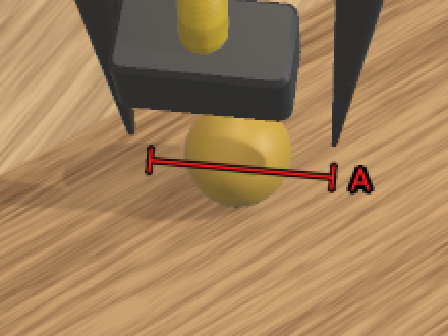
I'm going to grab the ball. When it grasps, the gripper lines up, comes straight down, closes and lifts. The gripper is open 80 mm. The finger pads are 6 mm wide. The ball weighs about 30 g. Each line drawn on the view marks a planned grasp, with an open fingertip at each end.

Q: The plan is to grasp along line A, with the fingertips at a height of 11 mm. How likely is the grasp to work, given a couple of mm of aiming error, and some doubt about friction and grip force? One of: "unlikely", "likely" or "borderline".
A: likely
